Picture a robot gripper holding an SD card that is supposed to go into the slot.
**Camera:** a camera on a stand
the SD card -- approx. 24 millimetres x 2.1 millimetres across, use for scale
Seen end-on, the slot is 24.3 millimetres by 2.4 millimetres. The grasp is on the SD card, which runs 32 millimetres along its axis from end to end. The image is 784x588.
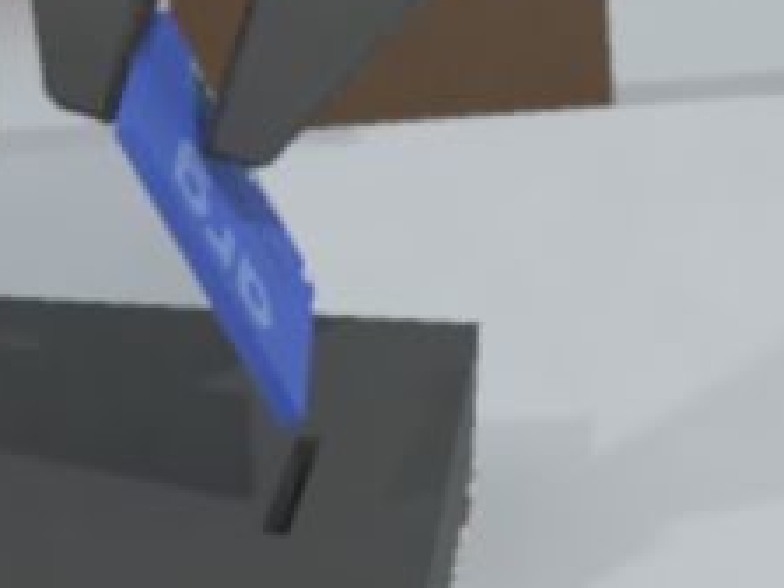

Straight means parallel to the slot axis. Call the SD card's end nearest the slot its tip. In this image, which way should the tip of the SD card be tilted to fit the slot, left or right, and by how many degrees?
Left, 28 degrees

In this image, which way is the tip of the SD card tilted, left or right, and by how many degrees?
Right, 28 degrees

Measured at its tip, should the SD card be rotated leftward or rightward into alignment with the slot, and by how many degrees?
Leftward, 28°

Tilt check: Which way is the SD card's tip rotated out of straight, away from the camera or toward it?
The tip is rotated 12° away from the camera.

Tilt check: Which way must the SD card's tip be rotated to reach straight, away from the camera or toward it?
The tip must be rotated 12° toward the camera.

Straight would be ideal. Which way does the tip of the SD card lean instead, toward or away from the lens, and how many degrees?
Away from the lens, 12°
